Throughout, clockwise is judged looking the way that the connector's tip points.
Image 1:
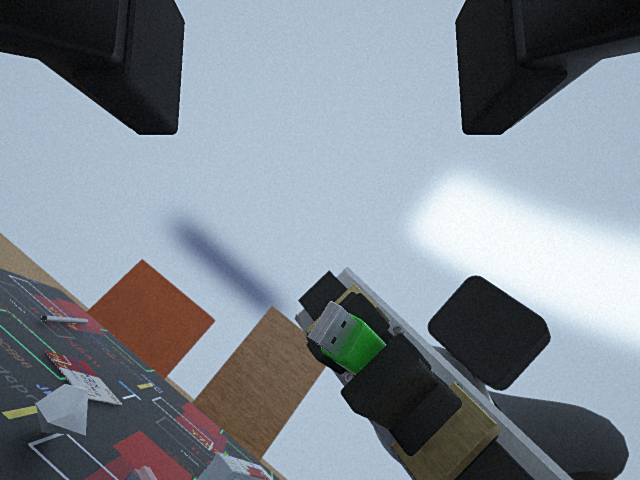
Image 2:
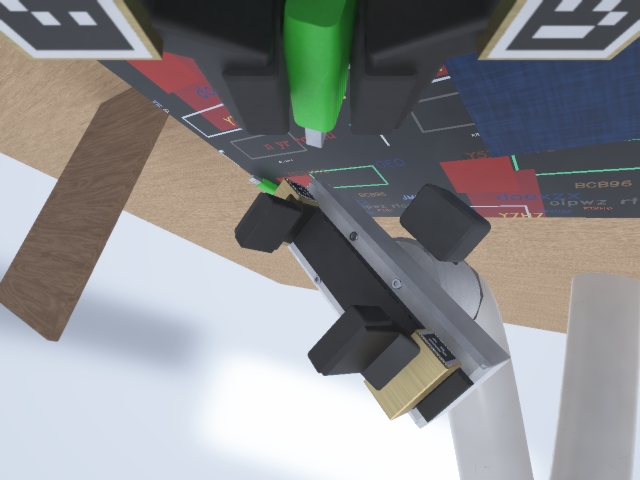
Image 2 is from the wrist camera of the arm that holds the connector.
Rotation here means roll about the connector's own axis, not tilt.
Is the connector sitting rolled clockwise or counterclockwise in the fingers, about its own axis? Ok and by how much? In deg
Clockwise, 17°
